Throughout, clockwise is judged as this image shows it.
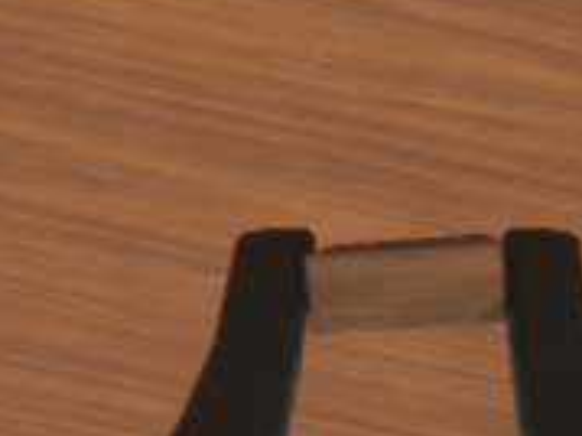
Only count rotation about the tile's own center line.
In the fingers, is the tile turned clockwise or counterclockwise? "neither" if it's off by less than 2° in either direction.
Counterclockwise
